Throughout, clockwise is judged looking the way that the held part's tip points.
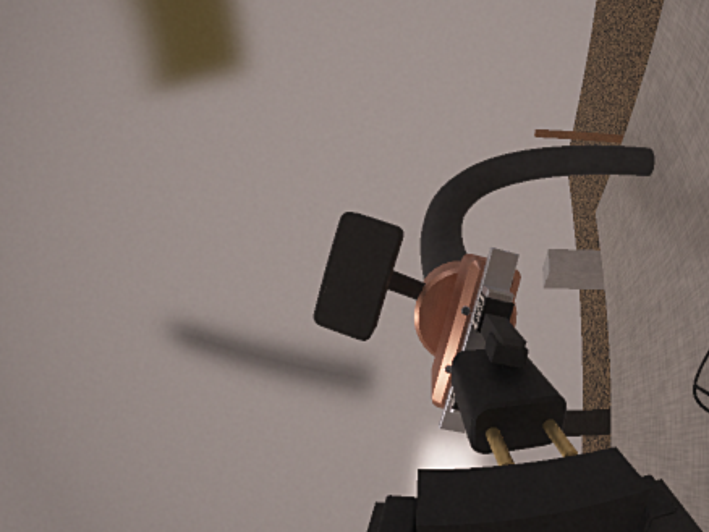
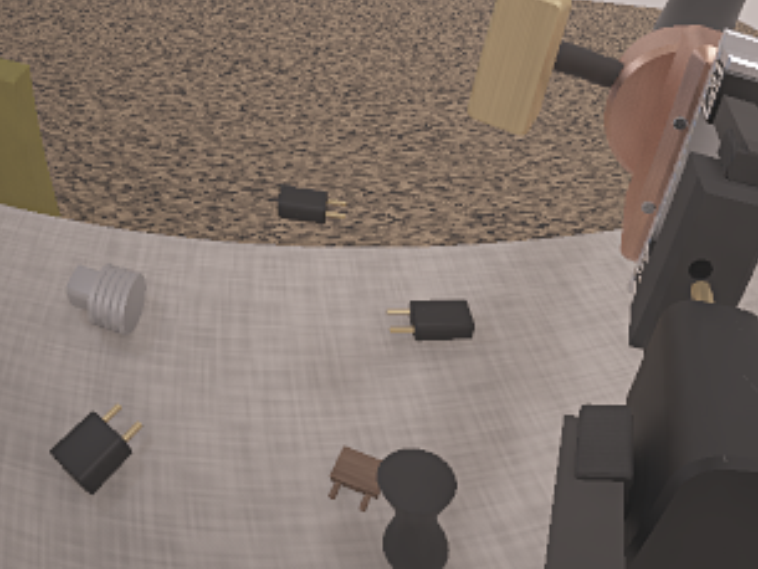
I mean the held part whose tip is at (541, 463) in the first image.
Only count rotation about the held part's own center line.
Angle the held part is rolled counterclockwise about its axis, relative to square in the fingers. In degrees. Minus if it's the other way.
-15
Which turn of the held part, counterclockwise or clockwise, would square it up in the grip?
Counterclockwise
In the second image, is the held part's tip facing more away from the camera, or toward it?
Away
